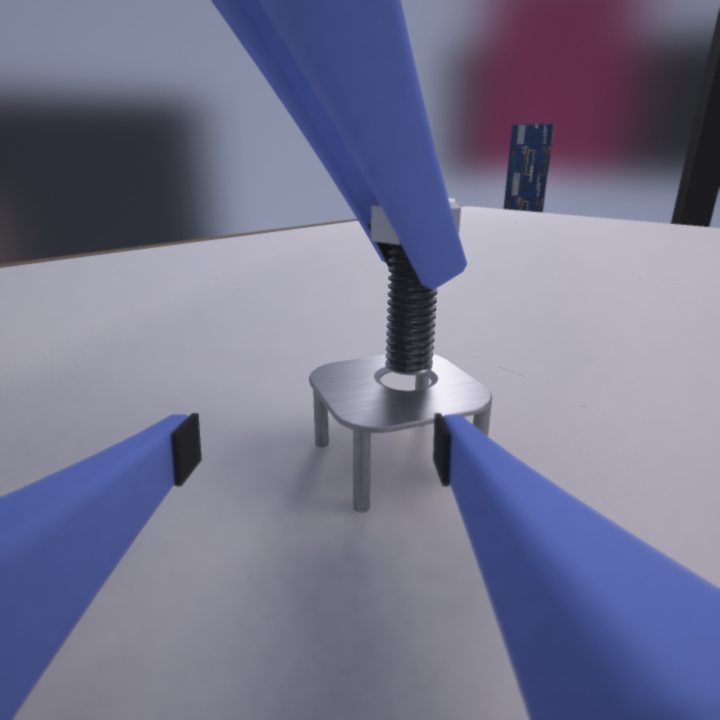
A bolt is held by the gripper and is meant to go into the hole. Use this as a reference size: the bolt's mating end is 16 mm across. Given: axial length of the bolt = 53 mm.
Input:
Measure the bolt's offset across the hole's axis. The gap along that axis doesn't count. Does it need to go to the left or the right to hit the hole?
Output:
left
